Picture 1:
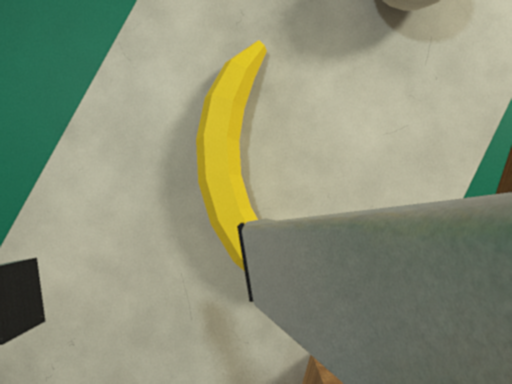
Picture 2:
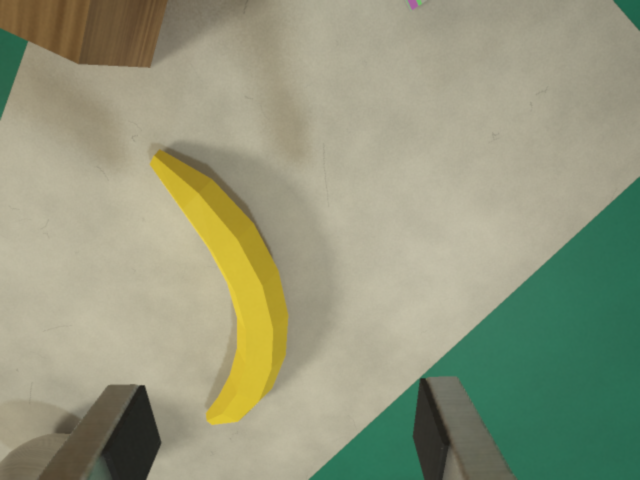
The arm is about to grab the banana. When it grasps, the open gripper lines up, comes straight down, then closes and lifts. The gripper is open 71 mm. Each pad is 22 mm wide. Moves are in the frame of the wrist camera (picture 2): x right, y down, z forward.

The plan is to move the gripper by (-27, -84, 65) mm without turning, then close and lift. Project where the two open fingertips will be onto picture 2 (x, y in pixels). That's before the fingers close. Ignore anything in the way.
(160, 157) and (318, 154)

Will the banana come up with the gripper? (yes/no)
no
